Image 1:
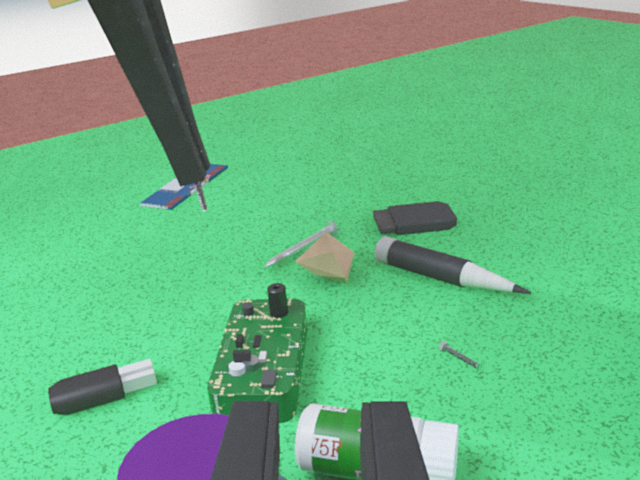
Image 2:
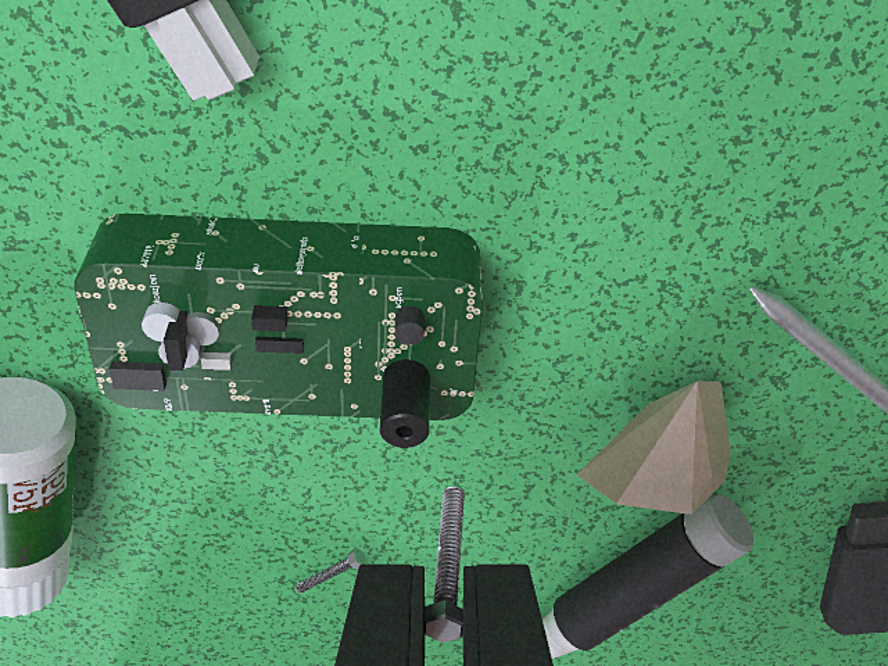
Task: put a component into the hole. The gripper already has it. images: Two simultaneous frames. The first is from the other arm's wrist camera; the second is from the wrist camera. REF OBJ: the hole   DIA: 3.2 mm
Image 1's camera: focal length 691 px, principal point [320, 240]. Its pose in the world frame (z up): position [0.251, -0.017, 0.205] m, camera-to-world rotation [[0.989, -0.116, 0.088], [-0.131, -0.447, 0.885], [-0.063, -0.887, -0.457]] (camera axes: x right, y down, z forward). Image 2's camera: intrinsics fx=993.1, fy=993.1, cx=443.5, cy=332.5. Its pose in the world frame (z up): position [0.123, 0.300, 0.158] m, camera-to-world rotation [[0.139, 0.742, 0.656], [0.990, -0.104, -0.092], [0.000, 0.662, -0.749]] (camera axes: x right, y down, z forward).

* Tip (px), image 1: [204, 209]
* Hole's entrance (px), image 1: [276, 287]
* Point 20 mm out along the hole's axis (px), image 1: [272, 251]
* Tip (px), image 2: [453, 493]
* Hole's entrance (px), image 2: [404, 432]
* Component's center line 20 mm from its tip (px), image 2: [444, 613]
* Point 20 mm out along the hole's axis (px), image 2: [400, 518]
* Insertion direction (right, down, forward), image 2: [0.00, -0.66, 0.75]
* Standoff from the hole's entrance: 39.7 mm
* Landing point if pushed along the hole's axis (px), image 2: [452, 305]
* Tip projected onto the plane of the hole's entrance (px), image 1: [215, 281]
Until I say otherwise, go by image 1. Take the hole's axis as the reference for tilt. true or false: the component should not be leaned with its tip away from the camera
true
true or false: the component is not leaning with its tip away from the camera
false
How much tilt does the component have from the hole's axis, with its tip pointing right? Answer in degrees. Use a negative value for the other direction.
5
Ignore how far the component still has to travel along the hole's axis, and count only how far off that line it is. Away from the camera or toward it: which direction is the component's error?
Away from the camera.
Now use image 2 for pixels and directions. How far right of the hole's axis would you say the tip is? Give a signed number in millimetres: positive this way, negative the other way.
8.0
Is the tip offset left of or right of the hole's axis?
Right
